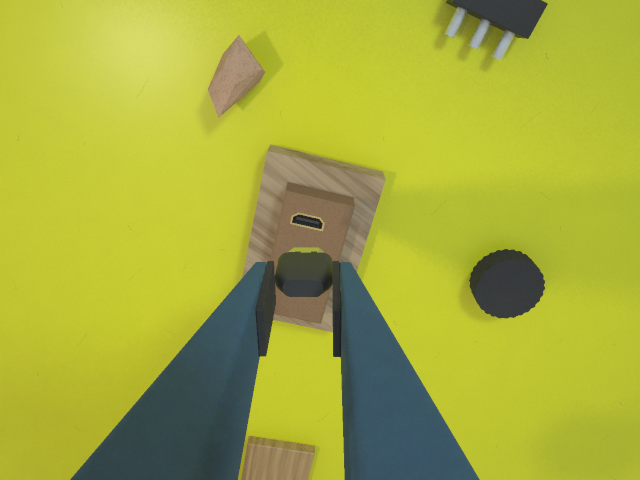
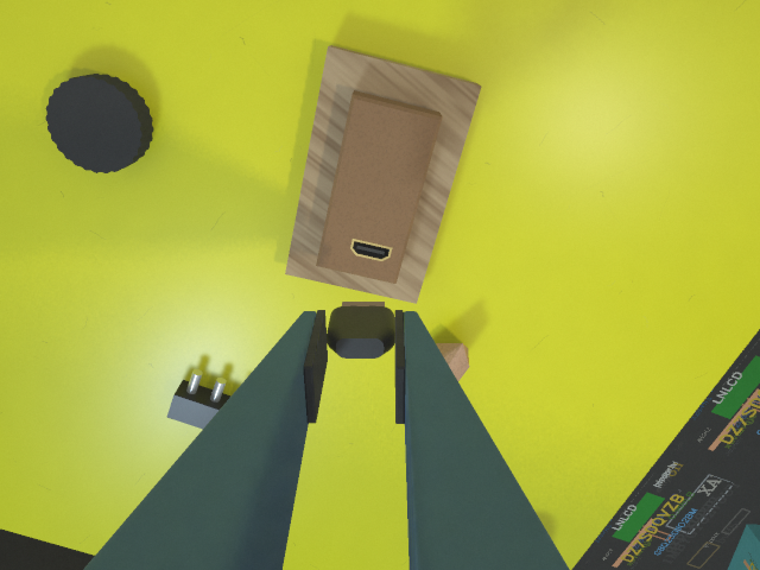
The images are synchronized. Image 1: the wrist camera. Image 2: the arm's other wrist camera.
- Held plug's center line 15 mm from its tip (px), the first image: [304, 271]
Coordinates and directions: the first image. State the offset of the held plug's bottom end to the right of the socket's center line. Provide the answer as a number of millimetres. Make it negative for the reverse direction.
0.7
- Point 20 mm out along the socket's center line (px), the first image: [306, 238]
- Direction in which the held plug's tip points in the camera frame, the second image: [0.01, -0.40, 0.92]
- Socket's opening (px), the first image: [307, 221]
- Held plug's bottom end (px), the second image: [363, 307]
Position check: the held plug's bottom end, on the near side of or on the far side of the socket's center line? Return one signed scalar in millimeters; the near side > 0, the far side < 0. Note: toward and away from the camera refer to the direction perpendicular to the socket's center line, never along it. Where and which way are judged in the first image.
4.2
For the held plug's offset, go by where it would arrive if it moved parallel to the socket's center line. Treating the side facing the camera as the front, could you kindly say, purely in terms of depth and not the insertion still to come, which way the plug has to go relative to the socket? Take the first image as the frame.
Toward the back
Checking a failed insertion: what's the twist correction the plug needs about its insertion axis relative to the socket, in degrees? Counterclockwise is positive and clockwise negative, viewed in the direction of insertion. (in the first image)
-14°
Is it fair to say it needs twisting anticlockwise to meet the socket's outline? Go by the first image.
No
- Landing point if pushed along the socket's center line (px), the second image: [367, 260]
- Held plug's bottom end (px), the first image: [306, 252]
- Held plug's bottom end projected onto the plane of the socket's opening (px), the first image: [310, 213]
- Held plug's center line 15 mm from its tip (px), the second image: [361, 328]
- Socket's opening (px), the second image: [370, 250]
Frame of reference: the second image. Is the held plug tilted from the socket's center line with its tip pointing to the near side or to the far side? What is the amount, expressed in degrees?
1 deg to the far side
